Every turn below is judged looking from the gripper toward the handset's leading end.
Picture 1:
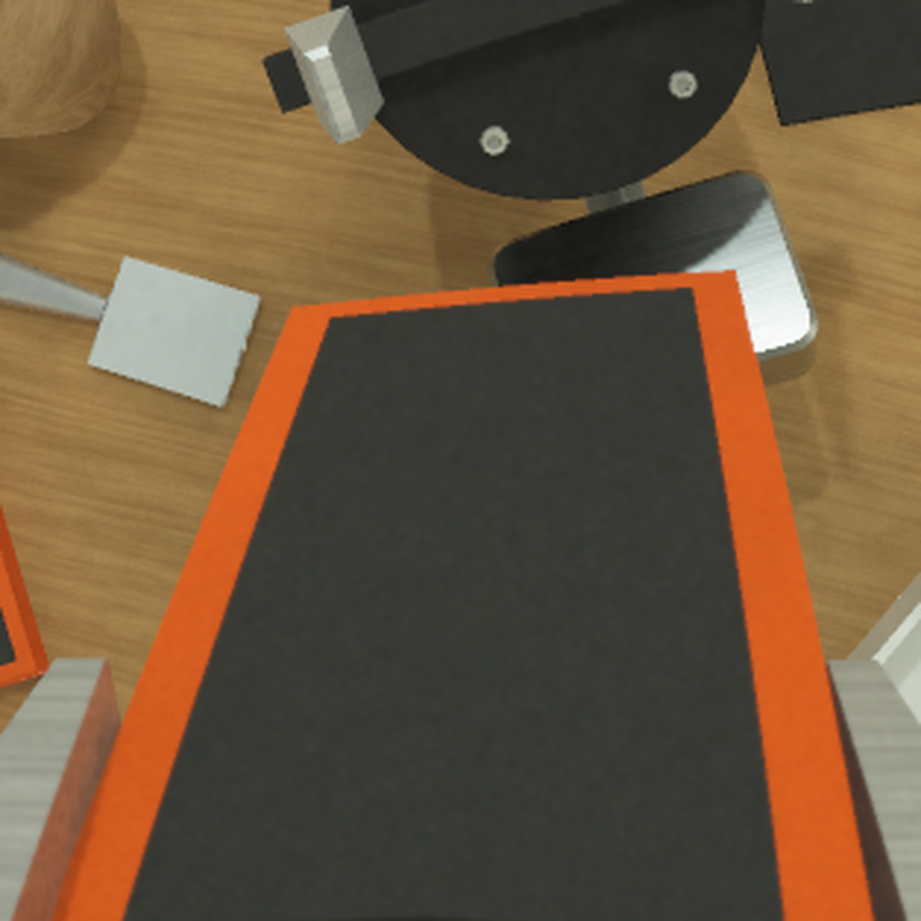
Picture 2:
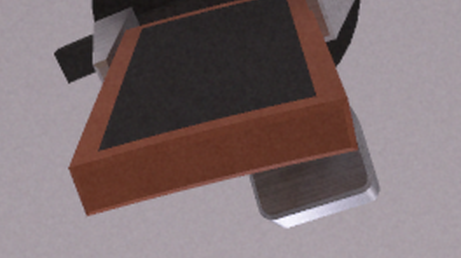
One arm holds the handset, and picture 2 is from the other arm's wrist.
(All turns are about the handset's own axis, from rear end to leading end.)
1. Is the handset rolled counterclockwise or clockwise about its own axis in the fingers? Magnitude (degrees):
7 degrees counterclockwise

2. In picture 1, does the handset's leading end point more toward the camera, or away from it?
away

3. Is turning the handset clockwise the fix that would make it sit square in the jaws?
yes
